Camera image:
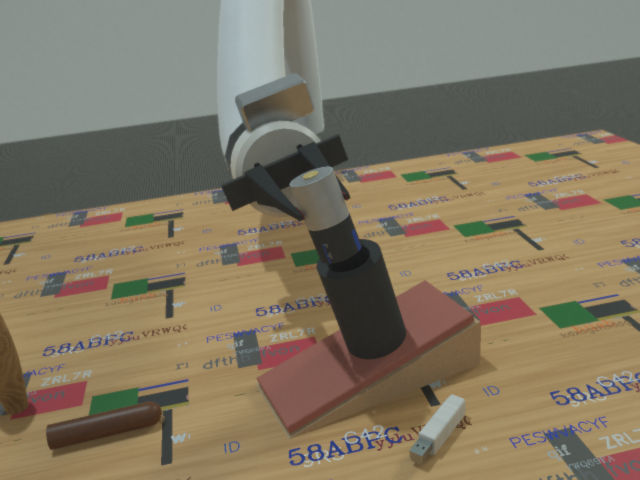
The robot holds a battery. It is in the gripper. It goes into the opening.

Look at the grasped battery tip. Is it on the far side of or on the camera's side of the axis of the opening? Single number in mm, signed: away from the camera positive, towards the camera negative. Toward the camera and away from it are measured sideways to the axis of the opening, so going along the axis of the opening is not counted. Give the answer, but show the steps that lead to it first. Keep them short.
Tip at [341, 252], opening at [348, 258]
Gap along the axis ≈ 11.3 mm
Pushed straight in, it lands at [346, 267]
Its miss has a component of 8.3 px towards the camera
Scale that way ≈ 0.89 px/mm
Offset = 8.3 / 0.89 = 9.3 mm
Final answer: -9.3

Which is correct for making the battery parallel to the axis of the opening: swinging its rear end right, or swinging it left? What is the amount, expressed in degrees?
Right, 2 degrees

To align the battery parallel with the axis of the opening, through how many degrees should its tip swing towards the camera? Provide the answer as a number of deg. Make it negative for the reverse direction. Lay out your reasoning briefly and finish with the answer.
If it were straight, the battery would be seen about 59° from end-on
It's seen about 68° from end-on
Its rear end leans 68 - 59 = 9° away from the camera, so its tip points towards the camera
Final answer: -9

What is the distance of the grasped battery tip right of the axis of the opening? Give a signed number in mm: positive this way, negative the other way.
-3.1
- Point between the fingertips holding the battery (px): [324, 207]
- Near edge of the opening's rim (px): [352, 269]
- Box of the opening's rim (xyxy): [327, 245, 369, 272]
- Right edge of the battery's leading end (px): [361, 244]
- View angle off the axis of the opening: 58 degrees
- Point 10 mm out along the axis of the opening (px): [343, 245]
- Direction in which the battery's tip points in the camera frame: [0.35, 0.87, 0.35]
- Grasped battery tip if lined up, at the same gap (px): [343, 243]
